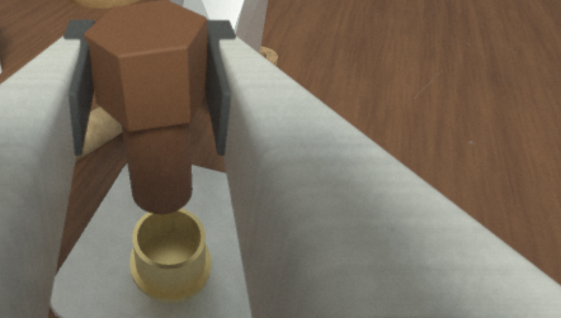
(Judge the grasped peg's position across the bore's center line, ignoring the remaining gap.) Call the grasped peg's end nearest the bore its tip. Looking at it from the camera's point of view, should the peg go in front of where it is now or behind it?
front
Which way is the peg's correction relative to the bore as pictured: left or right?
Right
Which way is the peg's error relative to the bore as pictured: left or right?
Left
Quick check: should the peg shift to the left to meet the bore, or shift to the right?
It should shift to the right.
